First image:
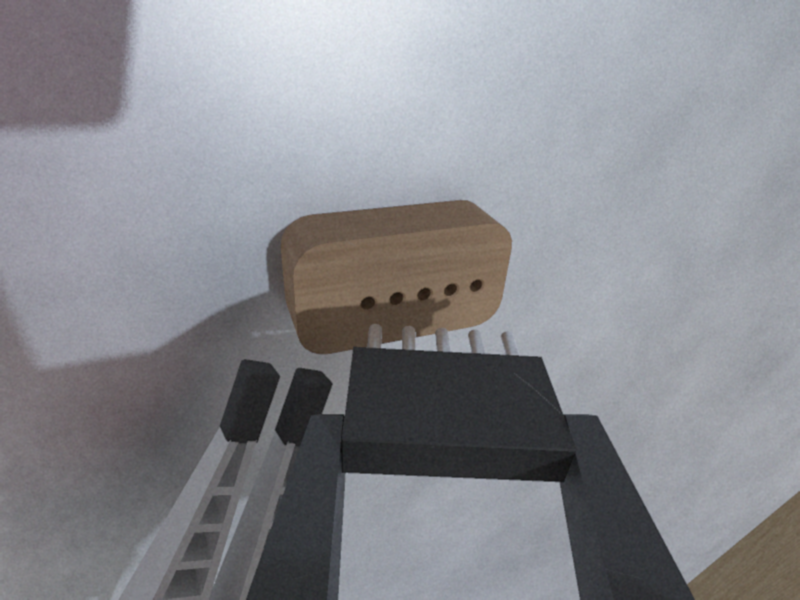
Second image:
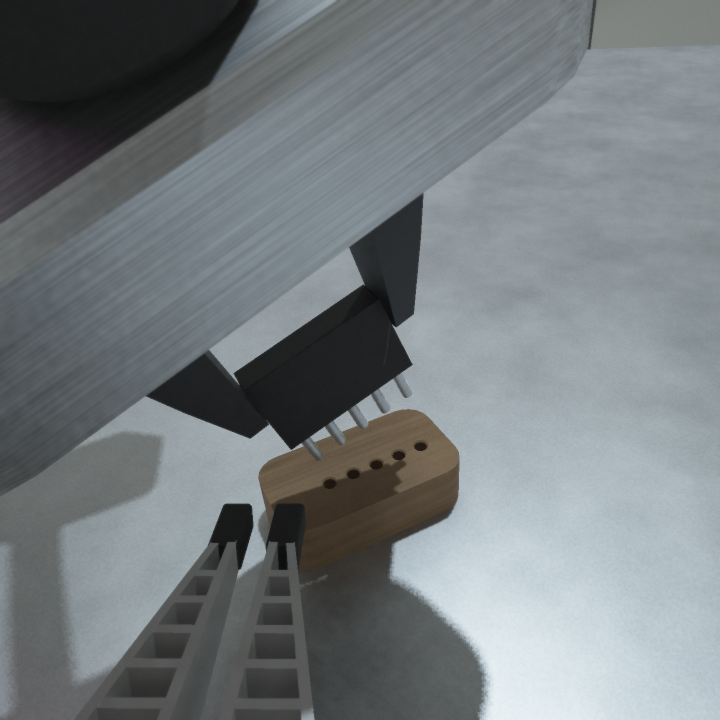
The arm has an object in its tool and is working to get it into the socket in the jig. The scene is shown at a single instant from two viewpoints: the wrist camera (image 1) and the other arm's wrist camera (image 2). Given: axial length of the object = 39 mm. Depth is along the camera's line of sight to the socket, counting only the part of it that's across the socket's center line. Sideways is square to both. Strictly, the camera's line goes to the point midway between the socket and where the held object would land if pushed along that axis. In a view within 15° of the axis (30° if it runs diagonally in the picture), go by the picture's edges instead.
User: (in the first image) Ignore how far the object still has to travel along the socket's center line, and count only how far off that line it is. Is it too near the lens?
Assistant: Yes
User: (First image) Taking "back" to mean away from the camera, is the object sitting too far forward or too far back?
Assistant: too far forward
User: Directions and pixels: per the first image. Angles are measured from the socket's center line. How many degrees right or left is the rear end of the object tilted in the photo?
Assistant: 17° left.
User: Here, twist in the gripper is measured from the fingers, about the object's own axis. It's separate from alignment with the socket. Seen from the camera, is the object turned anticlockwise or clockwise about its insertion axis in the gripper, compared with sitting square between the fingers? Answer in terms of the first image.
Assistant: Clockwise
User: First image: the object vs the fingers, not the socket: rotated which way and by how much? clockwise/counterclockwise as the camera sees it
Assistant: clockwise, 4°
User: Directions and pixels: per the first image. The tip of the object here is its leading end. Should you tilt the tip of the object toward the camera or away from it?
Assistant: toward
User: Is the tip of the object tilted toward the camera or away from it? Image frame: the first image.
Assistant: away
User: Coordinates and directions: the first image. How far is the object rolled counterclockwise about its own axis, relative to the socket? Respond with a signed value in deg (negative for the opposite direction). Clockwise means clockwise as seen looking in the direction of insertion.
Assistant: -1
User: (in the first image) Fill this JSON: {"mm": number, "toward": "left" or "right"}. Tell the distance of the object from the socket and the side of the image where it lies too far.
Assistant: {"mm": 2.4, "toward": "left"}
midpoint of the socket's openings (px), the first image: (424, 295)
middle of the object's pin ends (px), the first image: (441, 332)
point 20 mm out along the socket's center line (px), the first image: (457, 337)
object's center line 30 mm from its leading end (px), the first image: (452, 424)
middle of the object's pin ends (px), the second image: (363, 424)
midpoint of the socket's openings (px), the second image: (376, 463)
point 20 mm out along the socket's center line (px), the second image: (372, 415)
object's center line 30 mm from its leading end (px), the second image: (320, 358)
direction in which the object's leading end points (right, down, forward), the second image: [0.39, 0.65, 0.66]
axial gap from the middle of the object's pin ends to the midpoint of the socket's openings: 17.4 mm
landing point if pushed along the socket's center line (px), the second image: (367, 466)
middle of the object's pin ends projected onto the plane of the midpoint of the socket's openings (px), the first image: (414, 296)
